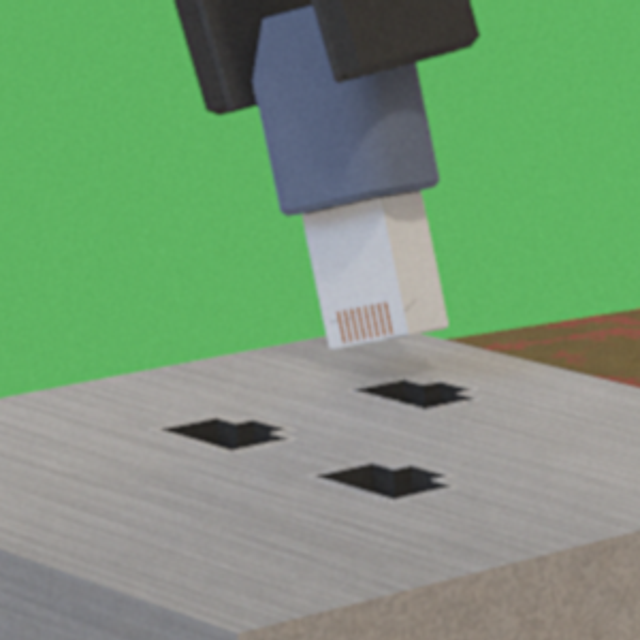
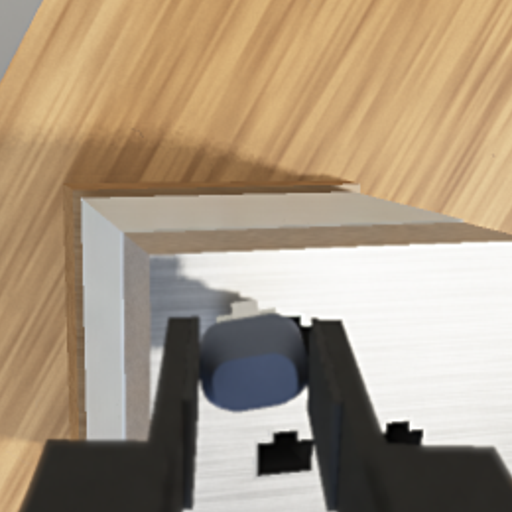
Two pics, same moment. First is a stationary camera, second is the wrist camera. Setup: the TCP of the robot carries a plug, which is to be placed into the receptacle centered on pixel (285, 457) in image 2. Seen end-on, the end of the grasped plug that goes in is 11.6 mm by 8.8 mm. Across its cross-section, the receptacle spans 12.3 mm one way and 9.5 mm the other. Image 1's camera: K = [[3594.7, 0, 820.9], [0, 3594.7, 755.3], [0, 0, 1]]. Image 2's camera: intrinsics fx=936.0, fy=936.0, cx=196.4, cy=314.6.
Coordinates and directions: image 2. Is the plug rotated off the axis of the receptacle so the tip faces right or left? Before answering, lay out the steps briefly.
Tip at (248, 327)
30 mm back along its center line: (253, 372)
If it were straight, that would be at (303, 371)
The difference has a component of 47.1 px left
At about 5.76 px/mm, that's 47.1 / 5.76 = 8.2 mm
Its tail end leans asin(8.2 / 30) = 16° that way, so its tip points right
Answer: right
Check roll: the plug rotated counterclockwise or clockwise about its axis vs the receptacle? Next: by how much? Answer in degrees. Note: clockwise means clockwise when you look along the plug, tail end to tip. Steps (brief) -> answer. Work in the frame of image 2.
Across its tip, its midline runs from (219, 332) to (278, 323)
Matched to the receptacle, that would run from (219, 327) to (278, 328)
So it's rolled about 10° counterclockwise
Answer: counterclockwise, 10°
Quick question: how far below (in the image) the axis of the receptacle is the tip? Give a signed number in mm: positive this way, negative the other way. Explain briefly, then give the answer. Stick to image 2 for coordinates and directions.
Tip at (248, 327), receptacle at (285, 457)
Gap along the axis ≈ 3.7 mm
Pushed straight in, it lands at (243, 323)
Its miss has a component of 137.4 px up in the image
Scale that way ≈ 4.66 px/mm
Offset = 137.4 / 4.66 = 29.5 mm
Answer: -29.5
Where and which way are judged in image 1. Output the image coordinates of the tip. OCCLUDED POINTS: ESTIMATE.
(389, 339)
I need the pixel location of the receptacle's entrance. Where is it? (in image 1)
(223, 434)
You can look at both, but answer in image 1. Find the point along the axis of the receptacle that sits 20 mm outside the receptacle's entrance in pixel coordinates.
(214, 238)
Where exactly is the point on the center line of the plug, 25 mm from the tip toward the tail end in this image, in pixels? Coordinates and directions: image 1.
(342, 108)
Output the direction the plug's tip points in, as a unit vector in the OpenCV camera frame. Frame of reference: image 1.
[0.19, 0.97, 0.14]
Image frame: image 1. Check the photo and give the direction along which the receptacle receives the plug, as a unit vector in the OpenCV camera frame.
[-0.01, 0.94, 0.33]
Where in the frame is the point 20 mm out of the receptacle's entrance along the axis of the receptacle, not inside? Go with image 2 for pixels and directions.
(320, 496)
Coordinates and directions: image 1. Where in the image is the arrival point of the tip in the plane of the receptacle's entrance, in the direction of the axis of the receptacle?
(390, 372)
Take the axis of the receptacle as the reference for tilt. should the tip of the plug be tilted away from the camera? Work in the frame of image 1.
yes
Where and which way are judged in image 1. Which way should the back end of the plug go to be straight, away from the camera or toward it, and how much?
Toward the camera, 13 degrees.
